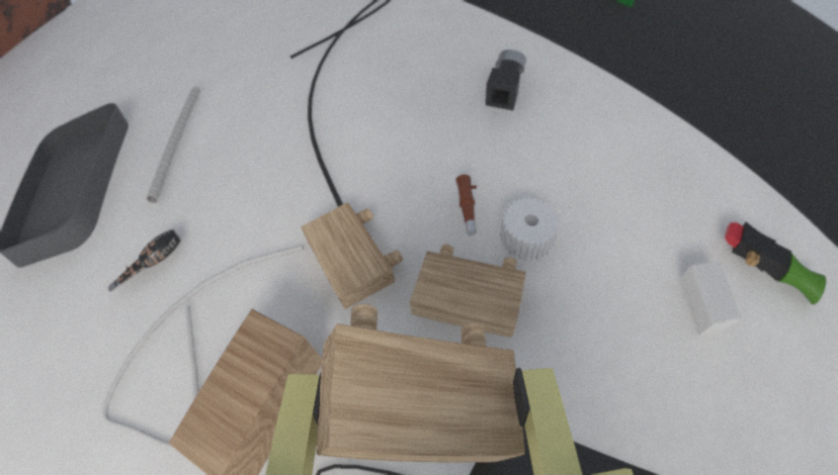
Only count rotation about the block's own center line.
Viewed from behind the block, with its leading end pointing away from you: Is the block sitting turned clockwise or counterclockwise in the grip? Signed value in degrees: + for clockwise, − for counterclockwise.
24.7
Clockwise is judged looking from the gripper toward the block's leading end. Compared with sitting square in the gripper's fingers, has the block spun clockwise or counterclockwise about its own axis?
clockwise
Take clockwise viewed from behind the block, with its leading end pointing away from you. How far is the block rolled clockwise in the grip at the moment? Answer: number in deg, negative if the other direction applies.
24.7
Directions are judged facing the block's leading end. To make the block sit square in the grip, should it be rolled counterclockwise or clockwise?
clockwise
